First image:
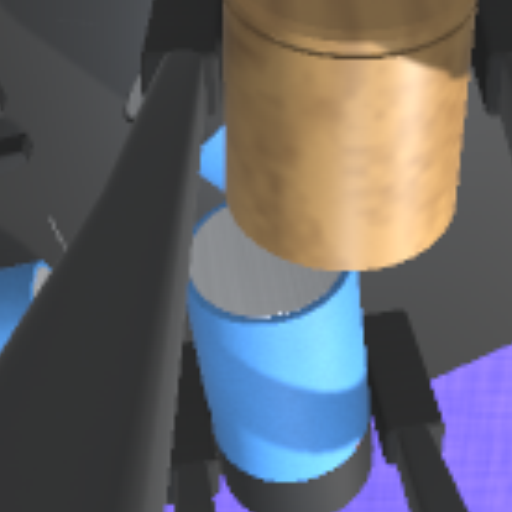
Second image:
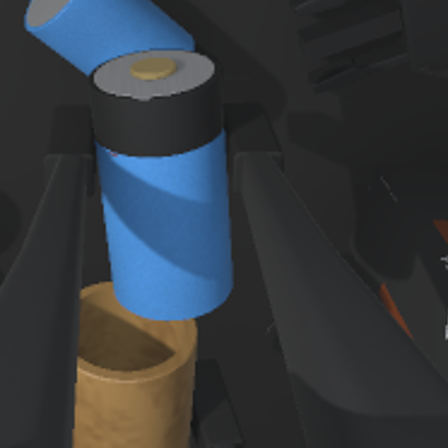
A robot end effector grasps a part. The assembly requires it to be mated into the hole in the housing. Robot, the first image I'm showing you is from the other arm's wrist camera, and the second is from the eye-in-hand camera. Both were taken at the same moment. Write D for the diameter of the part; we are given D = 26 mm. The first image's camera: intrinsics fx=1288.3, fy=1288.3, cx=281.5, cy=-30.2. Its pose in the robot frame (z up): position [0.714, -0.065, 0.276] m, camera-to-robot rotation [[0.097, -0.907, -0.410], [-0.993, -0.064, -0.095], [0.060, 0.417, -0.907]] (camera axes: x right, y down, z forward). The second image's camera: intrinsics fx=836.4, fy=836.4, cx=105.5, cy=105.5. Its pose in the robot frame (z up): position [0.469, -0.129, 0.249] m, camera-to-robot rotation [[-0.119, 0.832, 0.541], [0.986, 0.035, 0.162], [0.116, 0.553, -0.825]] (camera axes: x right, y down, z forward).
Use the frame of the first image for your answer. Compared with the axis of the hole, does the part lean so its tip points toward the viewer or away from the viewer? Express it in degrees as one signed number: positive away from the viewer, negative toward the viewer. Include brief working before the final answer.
Tip at (266, 252)
50 mm back along its center line: (297, 454)
If it were straight, that would be at (264, 473)
The difference has a component of 18.8 px away from the viewer
At about 5.05 px/mm, that's 18.8 / 5.05 = 3.7 mm
Its rear end leans asin(3.7 / 50) = 4° that way, so its tip points toward the viewer
Final answer: -4
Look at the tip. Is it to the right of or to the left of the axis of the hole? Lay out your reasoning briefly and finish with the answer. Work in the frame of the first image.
Tip at (266, 252), hole at (340, 190)
Gap along the axis ≈ 11.3 mm
Pushed straight in, it lands at (266, 193)
Its miss has a component of 73.1 px to the left
Scale that way ≈ 7.02 px/mm
Offset = 73.1 / 7.02 = 10.4 mm
Final answer: Left
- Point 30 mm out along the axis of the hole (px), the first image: (333, 338)
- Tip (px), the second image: (172, 283)
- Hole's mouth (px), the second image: (124, 326)
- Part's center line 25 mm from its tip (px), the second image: (163, 183)
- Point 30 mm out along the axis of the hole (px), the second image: (127, 214)
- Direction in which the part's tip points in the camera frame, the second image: [0.11, 0.91, 0.40]
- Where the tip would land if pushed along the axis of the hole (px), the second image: (170, 323)
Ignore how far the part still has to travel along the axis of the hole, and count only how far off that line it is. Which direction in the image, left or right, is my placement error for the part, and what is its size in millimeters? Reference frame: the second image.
Right, 10.3 mm
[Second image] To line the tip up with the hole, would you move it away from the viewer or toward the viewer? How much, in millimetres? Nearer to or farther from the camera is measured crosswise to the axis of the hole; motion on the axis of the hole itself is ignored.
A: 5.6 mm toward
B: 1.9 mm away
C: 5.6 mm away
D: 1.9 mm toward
D
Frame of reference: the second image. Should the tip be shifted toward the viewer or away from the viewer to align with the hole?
Toward
